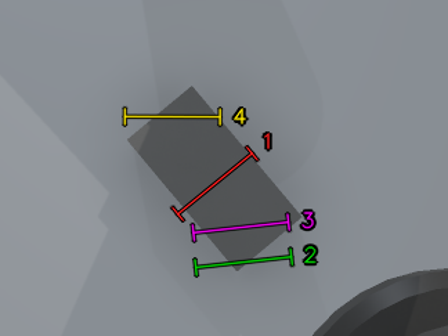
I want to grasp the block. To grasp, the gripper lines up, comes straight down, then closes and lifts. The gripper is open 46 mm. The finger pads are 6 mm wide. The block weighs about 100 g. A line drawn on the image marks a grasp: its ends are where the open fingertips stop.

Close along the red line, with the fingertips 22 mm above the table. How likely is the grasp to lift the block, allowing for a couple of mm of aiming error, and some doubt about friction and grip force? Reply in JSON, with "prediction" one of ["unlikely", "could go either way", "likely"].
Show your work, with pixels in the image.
Open fingertips: (177, 214) and (252, 153)
Way in: clear.
The fingers overlap it by 13 mm from their tips.
Width at the pads: 39 mm
Once gripped, the pads press on it head-on.
Weight: about 100 g
Center of mass: (214, 180), 2 mm horizontally from the middle of where it's gripped
The pads can hold that.
Answer: {"prediction": "likely"}
